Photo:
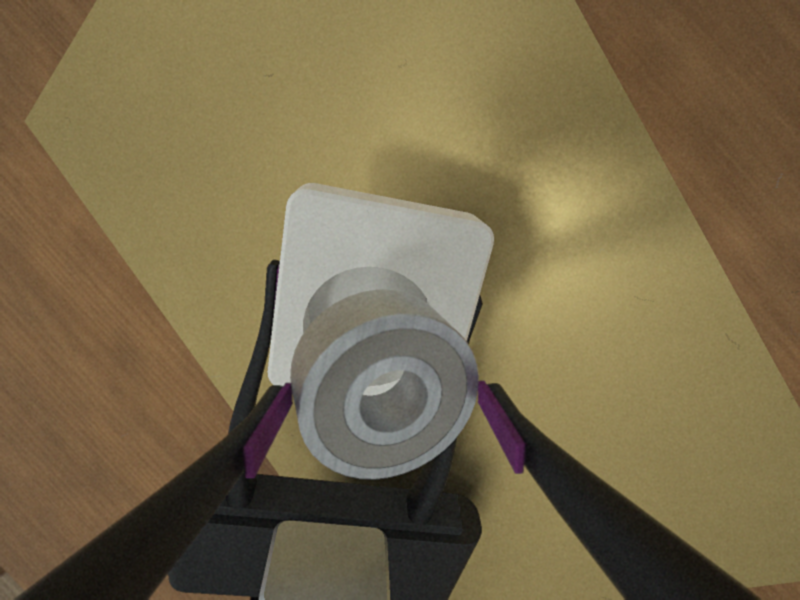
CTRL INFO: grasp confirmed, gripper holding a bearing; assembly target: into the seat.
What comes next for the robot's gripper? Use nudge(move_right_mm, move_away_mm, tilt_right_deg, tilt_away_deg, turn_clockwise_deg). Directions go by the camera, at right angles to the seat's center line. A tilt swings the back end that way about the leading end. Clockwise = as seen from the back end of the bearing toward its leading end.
nudge(-1.3, 4.3, -14, -1, 0)
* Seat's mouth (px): (369, 329)
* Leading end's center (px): (375, 367)
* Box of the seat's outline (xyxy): [302, 266, 433, 386]
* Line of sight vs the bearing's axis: 33 degrees
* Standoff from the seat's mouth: 33.6 mm
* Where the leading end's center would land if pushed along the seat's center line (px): (372, 317)
